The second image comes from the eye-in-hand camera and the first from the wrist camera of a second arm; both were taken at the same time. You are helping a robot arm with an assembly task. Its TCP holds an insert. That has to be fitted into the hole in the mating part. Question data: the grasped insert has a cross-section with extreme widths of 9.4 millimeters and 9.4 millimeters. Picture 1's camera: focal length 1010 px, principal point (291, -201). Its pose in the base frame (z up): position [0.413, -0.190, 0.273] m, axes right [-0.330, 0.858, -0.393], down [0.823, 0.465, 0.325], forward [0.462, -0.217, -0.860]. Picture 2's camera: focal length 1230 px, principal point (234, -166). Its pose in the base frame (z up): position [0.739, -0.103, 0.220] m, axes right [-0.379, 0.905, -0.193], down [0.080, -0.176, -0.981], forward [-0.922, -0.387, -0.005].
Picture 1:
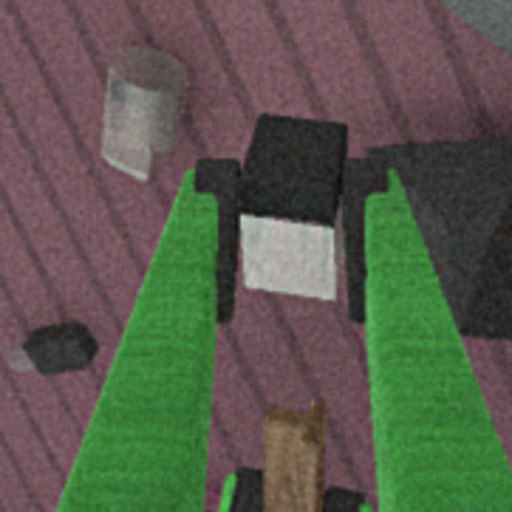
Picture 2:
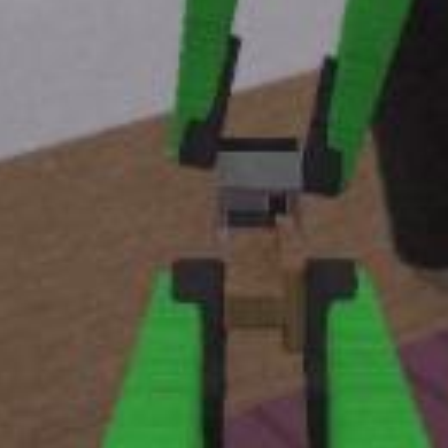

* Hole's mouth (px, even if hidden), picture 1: (298, 257)
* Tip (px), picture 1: (294, 417)
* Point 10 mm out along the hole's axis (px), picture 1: (300, 300)
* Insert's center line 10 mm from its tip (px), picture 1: (293, 467)
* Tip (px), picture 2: (261, 249)
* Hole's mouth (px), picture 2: (258, 227)
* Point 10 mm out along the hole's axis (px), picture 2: (258, 252)
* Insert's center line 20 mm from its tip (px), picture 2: (263, 277)
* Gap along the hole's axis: 28 mm
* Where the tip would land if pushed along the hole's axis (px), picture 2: (260, 177)
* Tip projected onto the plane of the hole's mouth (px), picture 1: (289, 302)
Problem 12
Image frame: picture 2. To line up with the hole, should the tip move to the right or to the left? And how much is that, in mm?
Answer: 0 mm
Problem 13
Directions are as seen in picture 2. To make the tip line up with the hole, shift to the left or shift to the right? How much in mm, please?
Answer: 0 mm
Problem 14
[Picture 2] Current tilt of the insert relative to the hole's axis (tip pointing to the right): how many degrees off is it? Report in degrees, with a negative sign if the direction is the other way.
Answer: -0.6
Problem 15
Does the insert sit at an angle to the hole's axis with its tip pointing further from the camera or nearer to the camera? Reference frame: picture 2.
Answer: Further
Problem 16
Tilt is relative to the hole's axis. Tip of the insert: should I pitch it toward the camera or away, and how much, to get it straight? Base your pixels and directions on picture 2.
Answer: Toward, 13.7°
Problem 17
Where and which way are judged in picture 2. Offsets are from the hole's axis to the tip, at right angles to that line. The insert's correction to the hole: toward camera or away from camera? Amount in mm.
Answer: Away from camera, 8 mm.
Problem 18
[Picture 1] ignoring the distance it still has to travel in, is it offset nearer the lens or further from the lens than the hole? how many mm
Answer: nearer the lens, 8 mm
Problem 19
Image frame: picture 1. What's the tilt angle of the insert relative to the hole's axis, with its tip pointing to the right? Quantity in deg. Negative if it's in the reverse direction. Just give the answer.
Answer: 2.7
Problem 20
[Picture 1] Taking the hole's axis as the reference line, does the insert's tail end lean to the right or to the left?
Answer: Left
